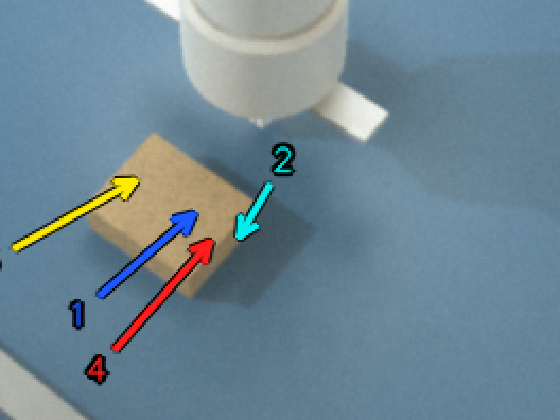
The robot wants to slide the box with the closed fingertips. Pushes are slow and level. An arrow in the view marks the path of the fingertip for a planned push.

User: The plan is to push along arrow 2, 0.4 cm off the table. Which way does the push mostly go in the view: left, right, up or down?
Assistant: down

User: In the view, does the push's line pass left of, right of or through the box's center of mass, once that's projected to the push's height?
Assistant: Right of it

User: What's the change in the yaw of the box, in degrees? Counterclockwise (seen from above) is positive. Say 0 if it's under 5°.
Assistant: -20
